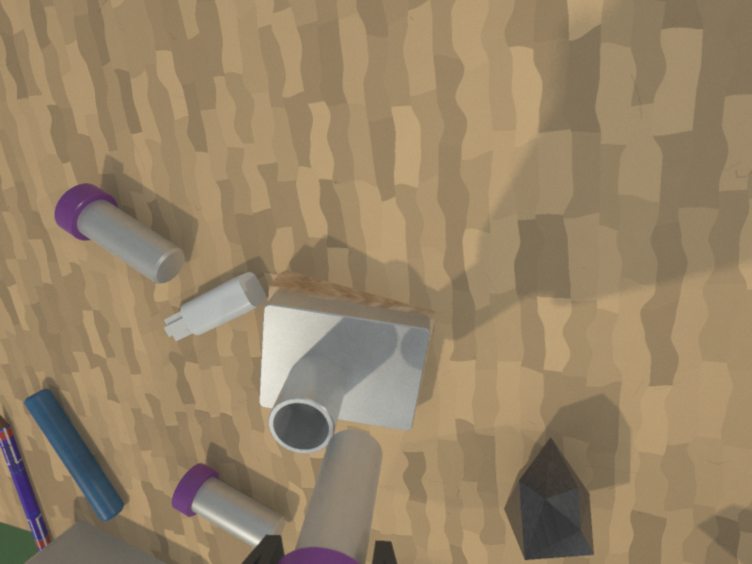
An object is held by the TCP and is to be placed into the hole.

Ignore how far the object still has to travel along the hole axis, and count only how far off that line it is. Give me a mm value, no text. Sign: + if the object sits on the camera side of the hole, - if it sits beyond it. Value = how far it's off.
-0.7
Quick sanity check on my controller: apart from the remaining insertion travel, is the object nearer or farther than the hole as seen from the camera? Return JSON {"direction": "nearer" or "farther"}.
{"direction": "farther"}
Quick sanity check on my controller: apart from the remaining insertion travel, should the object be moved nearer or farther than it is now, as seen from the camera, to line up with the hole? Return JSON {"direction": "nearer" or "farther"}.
{"direction": "nearer"}
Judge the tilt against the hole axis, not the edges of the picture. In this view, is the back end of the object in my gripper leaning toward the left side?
Yes
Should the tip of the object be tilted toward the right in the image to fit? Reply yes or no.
no
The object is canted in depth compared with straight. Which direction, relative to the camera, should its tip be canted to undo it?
Away from the camera
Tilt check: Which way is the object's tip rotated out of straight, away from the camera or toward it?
The tip is rotated 3° toward the camera.
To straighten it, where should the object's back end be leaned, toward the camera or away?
It should be leaned toward the camera.
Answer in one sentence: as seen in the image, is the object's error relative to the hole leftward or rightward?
Its error is rightward.
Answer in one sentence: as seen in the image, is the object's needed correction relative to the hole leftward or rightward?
Its needed correction is leftward.
